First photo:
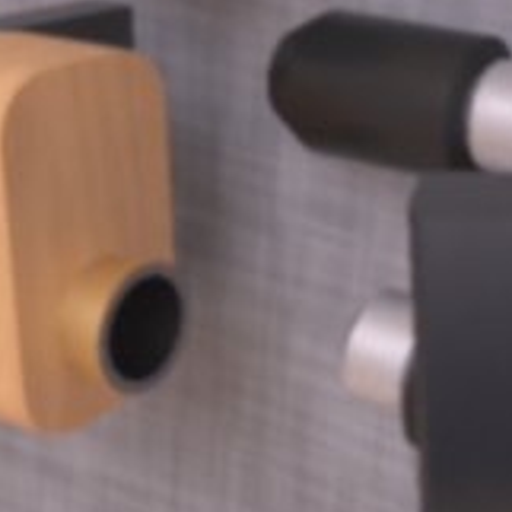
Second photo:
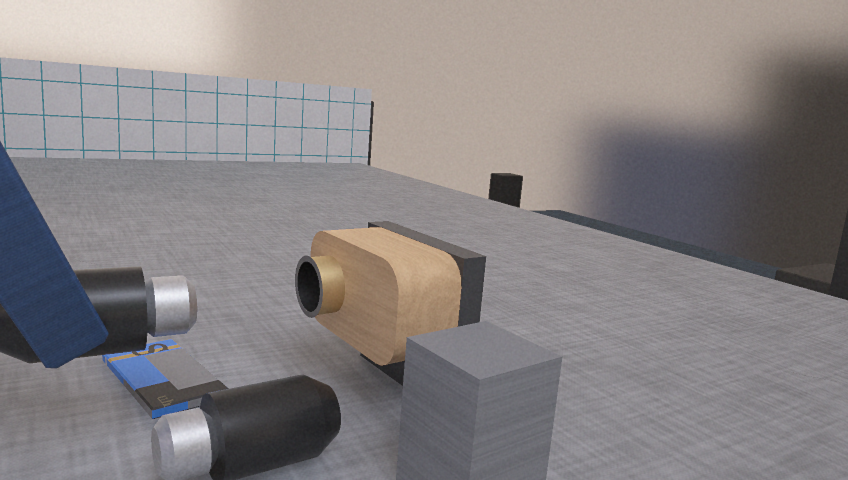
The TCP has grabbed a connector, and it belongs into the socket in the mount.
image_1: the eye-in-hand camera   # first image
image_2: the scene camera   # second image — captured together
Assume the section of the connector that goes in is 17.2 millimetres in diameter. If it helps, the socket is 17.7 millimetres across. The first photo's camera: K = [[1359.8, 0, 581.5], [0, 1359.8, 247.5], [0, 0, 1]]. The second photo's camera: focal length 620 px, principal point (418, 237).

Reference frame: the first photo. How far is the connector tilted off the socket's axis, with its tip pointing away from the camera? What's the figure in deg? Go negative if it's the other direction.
-2.5
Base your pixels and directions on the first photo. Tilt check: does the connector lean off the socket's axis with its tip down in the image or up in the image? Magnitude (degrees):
5.3° up
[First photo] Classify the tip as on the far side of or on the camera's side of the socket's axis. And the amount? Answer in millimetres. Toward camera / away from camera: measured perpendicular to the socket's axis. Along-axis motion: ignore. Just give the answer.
5.9 mm to the camera's side
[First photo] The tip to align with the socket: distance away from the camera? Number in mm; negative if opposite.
+5.9
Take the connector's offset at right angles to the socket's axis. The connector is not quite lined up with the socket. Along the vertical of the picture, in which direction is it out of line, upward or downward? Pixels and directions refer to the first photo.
Upward
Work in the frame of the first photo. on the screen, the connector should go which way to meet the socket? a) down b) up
a
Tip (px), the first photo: (362, 338)
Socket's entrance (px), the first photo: (146, 328)
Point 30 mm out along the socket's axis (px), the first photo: (304, 369)
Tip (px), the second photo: (193, 303)
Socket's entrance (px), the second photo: (308, 286)
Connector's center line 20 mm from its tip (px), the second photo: (118, 309)
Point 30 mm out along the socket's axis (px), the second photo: (222, 297)
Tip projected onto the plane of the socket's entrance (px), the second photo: (319, 287)
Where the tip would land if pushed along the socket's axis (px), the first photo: (134, 282)
